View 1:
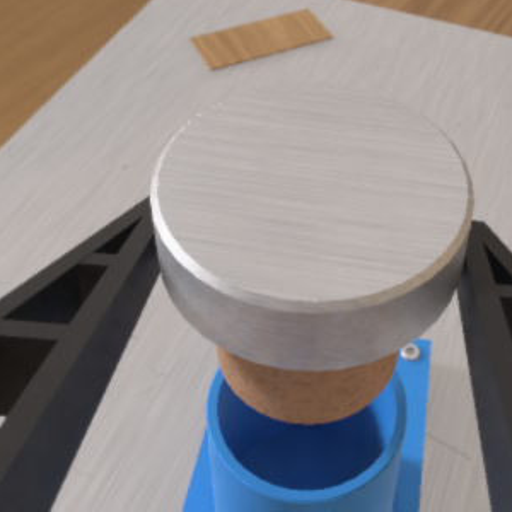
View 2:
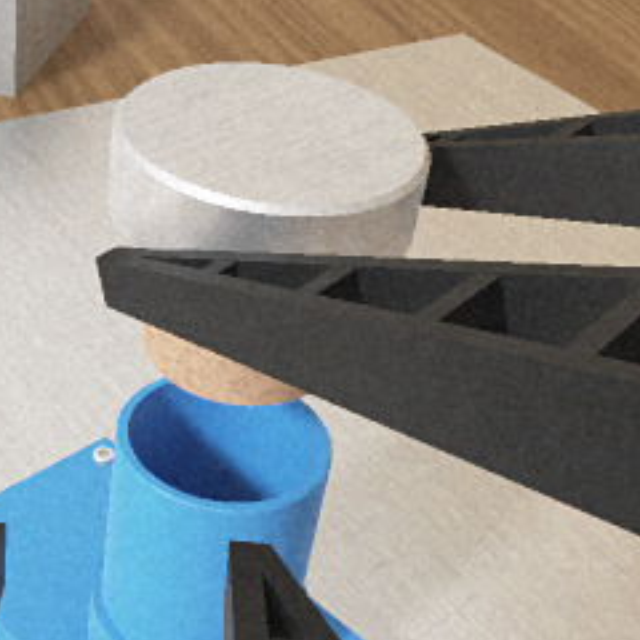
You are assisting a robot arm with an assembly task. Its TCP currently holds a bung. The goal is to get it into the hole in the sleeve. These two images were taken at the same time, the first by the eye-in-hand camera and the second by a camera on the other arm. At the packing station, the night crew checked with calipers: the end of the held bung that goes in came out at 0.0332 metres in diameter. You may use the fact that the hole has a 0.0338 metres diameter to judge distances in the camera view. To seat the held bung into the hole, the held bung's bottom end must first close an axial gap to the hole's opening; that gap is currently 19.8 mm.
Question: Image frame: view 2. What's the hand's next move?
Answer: It's lined up and straight, so push it straight in.
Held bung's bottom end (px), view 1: (308, 340)
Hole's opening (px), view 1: (307, 402)
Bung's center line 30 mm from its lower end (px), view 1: (312, 221)
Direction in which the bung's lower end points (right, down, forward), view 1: [-0.04, 0.78, 0.63]
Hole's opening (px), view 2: (224, 435)
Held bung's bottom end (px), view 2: (238, 345)
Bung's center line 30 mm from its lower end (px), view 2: (263, 184)
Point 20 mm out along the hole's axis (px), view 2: (238, 343)
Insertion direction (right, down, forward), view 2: [-0.08, 0.79, 0.61]
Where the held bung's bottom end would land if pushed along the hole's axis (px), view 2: (224, 436)
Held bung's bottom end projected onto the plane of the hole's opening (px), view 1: (306, 403)

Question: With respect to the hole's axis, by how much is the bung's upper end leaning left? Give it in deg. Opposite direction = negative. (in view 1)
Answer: 0
